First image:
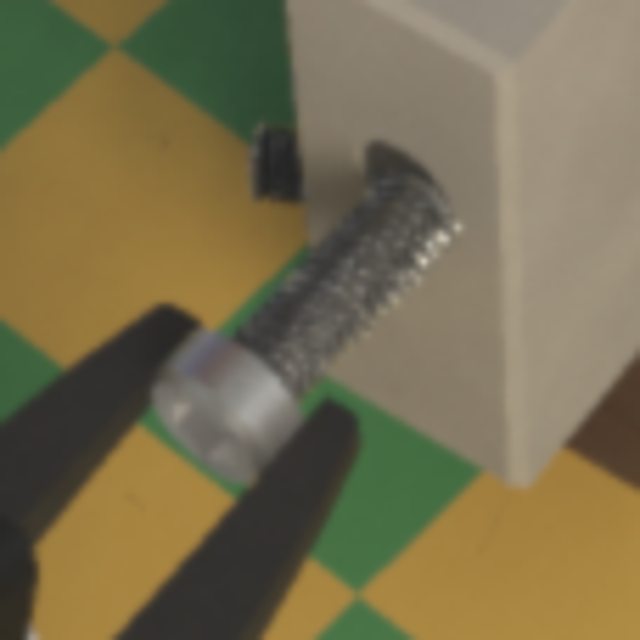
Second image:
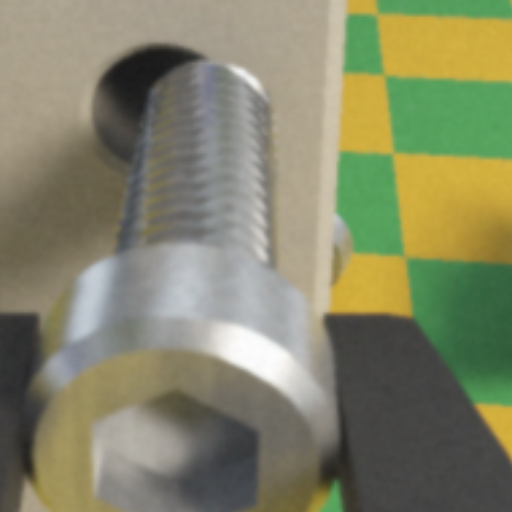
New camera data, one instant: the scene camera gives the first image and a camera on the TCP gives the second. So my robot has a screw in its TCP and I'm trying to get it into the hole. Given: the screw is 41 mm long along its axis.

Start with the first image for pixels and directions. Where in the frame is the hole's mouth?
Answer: (401, 182)
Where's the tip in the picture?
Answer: (423, 205)
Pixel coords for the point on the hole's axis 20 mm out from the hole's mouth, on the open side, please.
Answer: (303, 297)
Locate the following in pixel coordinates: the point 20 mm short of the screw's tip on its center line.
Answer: (316, 316)
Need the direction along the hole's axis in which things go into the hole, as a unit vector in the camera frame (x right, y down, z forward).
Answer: [0.60, -0.74, 0.30]
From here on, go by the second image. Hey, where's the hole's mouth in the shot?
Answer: (159, 115)
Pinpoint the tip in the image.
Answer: (208, 117)
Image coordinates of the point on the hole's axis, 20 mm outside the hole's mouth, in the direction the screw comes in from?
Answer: (154, 243)
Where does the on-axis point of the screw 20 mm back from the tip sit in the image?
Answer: (196, 249)
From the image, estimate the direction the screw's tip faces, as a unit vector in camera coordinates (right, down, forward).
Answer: [0.07, -0.37, 0.93]
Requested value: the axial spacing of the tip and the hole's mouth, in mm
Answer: 1
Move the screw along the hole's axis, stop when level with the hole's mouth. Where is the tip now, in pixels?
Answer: (208, 110)
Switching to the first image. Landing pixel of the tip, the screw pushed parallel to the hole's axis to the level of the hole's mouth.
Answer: (430, 197)
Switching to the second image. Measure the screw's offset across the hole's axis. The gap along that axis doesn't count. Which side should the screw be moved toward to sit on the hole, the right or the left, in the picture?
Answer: left
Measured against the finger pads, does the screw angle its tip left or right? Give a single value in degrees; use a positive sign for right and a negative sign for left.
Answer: +3.9
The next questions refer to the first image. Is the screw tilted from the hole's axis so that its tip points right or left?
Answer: Right
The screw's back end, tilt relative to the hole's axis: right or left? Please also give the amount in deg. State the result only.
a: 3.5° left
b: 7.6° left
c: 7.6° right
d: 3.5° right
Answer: a
